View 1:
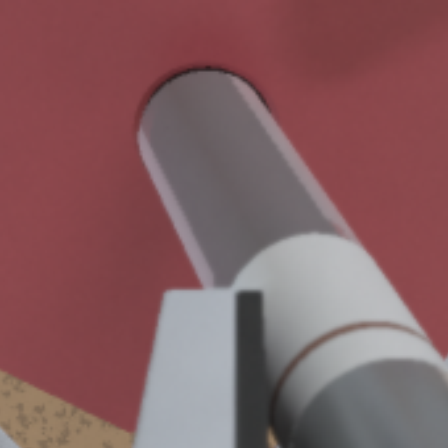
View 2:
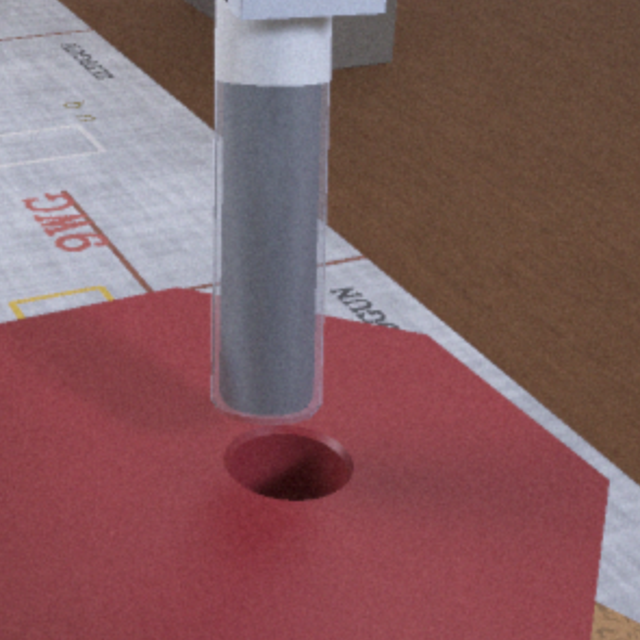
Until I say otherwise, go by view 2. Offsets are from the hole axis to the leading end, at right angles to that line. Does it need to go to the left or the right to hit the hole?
right
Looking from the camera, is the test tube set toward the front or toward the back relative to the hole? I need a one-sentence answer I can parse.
It is set toward the front.
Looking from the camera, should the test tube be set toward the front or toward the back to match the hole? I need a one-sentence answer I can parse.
It should be set toward the back.
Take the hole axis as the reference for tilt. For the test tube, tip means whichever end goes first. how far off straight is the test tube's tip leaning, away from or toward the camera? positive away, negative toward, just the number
-13°
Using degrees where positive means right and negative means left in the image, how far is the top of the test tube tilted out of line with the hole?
-2°
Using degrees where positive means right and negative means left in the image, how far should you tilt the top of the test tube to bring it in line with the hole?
2°
